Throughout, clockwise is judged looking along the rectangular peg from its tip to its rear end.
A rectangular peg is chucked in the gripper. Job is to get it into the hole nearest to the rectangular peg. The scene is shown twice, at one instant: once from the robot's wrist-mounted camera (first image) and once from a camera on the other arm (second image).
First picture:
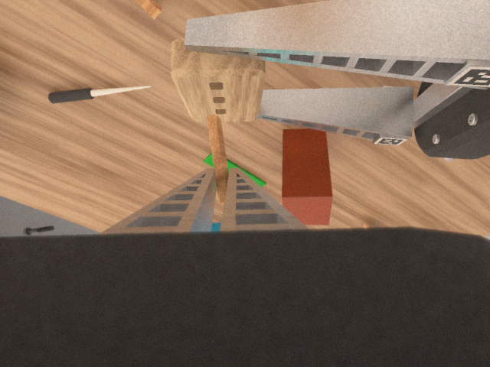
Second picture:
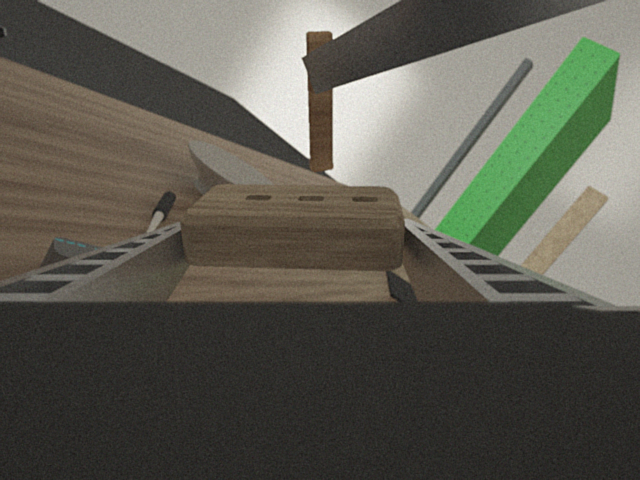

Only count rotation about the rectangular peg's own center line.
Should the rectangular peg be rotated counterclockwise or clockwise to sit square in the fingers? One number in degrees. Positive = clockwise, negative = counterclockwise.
-16
